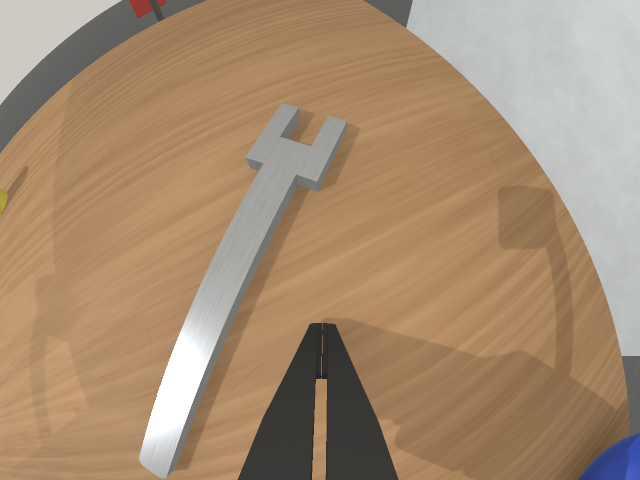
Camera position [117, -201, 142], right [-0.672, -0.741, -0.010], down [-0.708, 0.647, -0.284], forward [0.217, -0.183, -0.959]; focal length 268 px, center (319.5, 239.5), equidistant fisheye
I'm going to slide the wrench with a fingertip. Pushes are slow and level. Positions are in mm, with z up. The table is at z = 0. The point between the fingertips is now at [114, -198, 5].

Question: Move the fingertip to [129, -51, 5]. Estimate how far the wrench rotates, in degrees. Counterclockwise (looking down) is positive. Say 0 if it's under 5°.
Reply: -11
